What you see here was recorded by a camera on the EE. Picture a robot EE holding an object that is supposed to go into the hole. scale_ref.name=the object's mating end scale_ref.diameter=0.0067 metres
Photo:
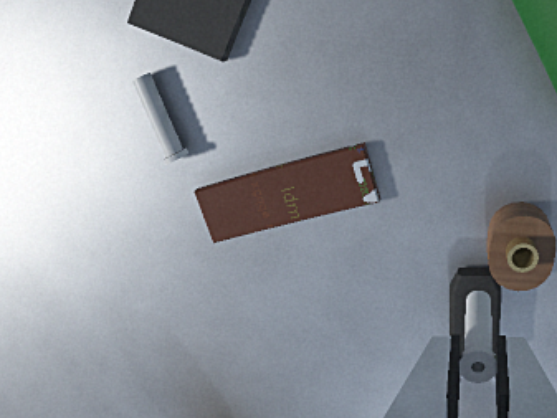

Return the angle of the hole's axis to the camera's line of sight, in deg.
25
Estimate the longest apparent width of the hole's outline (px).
23
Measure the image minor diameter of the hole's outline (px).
20
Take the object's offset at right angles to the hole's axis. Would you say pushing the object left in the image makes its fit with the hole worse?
Yes
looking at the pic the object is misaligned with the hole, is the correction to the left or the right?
to the right
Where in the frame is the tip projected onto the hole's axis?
(533, 300)
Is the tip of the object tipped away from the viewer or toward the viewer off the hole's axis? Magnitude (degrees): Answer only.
1 deg toward
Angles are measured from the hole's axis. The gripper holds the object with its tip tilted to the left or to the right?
The tip is tilted to the right.
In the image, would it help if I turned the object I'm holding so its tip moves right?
No
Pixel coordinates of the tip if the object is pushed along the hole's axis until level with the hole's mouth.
(474, 258)
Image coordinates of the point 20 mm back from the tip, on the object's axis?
(478, 341)
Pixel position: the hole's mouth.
(522, 258)
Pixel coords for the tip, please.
(478, 301)
